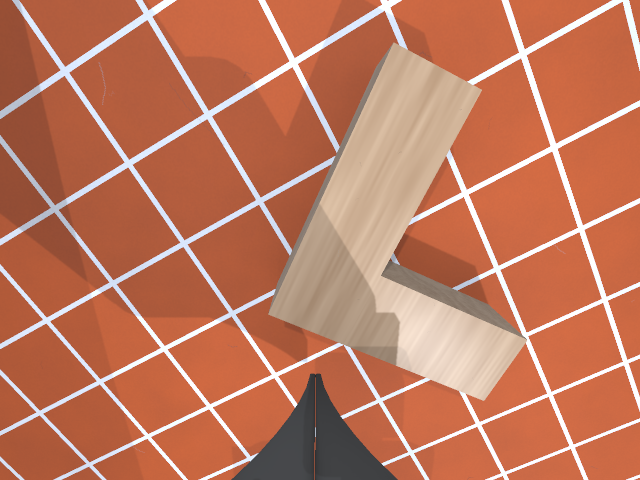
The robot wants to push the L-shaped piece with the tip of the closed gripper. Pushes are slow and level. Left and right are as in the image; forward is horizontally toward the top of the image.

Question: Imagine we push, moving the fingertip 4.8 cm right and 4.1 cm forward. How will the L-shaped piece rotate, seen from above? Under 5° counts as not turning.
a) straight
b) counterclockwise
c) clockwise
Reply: b

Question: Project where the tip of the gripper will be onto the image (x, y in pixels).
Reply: (436, 297)

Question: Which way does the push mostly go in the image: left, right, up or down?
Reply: right

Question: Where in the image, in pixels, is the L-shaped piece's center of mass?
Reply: (386, 254)

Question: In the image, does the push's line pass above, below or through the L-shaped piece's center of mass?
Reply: Below it

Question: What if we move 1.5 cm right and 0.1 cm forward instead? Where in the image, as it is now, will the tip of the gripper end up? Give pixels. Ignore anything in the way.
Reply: (350, 382)
